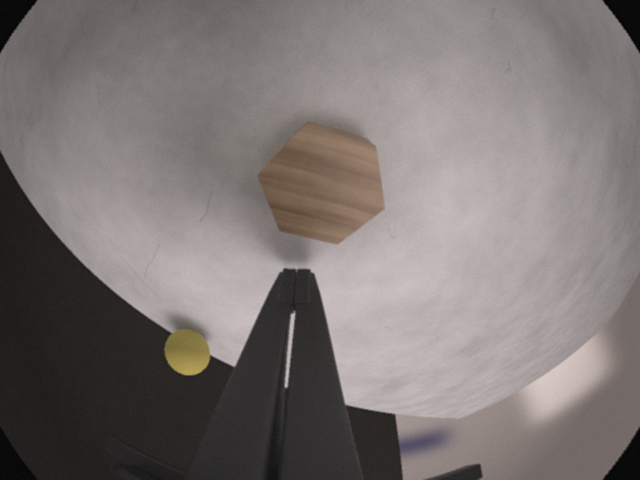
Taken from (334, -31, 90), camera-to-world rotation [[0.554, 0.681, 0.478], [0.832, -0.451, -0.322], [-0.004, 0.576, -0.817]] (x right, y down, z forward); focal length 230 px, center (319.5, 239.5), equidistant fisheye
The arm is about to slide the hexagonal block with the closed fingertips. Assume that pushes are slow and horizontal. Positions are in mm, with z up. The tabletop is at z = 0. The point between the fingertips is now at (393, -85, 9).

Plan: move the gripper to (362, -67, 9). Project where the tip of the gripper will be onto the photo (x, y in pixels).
(284, 210)

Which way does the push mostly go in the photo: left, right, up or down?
up

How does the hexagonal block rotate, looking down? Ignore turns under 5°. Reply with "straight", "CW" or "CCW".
CW
